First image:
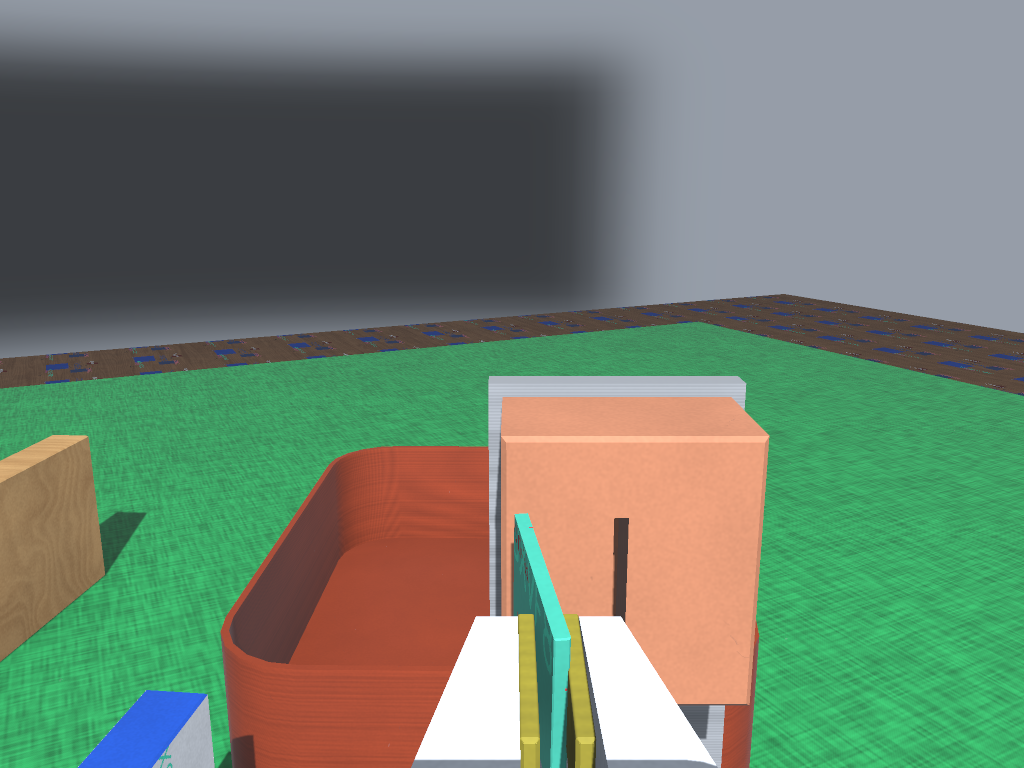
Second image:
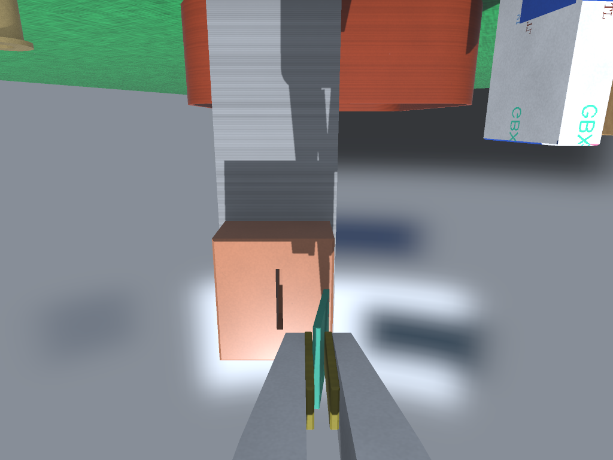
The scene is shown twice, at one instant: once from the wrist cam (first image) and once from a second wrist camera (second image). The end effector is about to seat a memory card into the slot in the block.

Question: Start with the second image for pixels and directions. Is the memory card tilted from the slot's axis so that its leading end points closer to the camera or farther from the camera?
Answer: farther

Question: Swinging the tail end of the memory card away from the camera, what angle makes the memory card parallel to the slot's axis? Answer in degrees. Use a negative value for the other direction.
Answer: +6

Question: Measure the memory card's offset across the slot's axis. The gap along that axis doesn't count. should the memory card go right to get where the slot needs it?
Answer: no

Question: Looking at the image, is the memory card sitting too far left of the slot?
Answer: No

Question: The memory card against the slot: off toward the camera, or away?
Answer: away

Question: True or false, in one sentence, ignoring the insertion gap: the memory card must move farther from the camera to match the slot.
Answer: False, it must not move farther from the camera.

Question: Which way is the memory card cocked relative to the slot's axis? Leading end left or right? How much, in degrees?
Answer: 8 deg right
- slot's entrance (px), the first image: [619, 585]
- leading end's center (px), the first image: [520, 580]
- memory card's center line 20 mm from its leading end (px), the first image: [542, 660]
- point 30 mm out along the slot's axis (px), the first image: [646, 689]
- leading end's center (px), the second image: [326, 321]
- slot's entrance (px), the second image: [279, 299]
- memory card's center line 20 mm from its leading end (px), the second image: [320, 348]
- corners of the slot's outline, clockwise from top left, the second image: [275, 268], [282, 268], [283, 329], [276, 329]
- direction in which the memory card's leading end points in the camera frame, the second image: [0.15, -0.17, 0.98]
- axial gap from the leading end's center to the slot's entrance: 7.6 mm
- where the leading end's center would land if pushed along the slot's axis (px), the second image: [324, 311]
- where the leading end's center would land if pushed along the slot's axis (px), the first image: [519, 560]

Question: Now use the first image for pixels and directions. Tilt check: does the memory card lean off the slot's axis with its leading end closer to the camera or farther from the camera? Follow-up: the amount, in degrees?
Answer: 7 deg closer

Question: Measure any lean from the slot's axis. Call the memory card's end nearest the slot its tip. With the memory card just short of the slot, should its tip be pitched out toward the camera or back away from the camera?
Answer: Back away from the camera
